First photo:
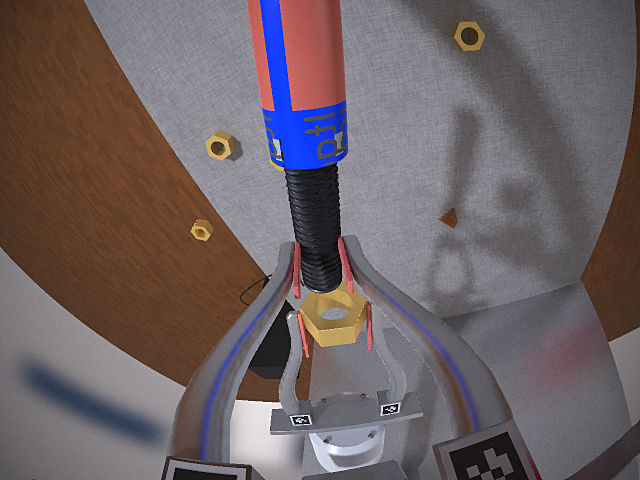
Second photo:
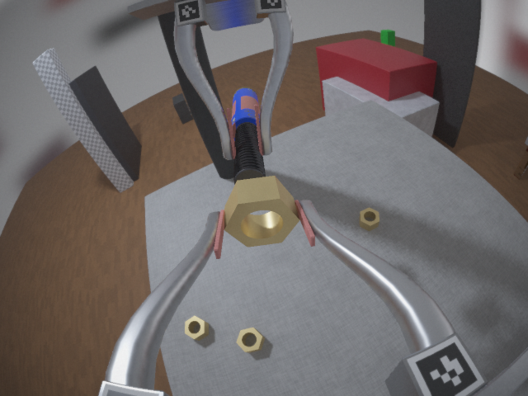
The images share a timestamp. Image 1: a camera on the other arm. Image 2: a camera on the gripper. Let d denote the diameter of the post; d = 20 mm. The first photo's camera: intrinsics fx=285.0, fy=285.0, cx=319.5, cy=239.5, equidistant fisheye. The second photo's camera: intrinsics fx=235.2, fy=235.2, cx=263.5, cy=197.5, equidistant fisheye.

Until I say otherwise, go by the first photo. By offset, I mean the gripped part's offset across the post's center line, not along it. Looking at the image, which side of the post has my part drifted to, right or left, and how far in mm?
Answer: Right, 4.2 mm
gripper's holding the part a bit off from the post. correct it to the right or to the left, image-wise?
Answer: to the left
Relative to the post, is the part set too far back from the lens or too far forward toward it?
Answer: Too far forward toward the lens, 1.8 mm.
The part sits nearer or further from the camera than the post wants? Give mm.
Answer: Nearer, 1.8 mm.
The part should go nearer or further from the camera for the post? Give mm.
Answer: Further, 1.8 mm.
